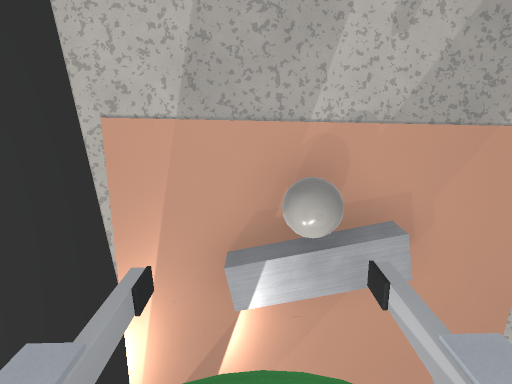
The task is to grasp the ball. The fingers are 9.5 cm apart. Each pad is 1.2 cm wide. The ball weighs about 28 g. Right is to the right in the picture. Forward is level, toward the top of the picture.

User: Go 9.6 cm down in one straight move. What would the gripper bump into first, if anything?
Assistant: The ball
